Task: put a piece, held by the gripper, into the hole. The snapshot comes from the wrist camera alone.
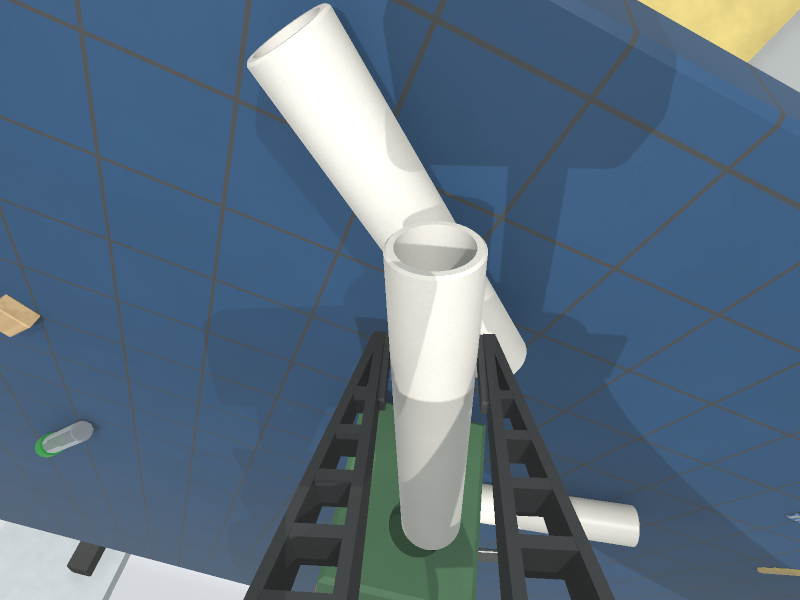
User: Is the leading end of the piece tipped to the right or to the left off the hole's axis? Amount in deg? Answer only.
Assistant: right, 11°

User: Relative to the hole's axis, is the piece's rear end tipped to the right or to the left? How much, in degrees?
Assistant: left, 11°

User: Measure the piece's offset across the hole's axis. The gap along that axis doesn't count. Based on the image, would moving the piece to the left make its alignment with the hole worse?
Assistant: No

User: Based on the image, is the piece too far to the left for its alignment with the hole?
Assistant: No

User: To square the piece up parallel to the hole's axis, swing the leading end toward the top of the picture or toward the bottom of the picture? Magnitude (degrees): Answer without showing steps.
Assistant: up, 10°

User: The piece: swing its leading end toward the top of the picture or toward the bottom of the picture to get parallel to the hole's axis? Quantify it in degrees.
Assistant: up, 10°

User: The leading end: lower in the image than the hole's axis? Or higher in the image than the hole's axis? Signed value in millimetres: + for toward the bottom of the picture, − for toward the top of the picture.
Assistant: 0

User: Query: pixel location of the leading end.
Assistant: (430, 519)

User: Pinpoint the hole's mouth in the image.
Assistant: (417, 525)

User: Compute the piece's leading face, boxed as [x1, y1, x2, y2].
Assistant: [401, 491, 460, 550]

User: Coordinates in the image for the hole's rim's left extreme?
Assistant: (388, 524)

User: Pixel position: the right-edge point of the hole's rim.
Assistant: (445, 526)

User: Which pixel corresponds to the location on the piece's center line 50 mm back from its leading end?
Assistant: (432, 438)

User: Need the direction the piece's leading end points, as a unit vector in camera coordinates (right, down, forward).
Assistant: [0.03, 0.76, 0.64]

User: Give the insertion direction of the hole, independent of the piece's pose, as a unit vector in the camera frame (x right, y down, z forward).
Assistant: [-0.15, 0.63, 0.76]

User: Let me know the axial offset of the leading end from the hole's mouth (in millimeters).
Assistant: 11 mm

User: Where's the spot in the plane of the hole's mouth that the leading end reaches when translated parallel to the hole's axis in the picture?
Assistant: (424, 527)

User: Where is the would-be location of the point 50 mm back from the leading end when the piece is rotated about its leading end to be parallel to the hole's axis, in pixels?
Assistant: (467, 469)

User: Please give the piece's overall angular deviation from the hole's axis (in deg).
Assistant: 15°
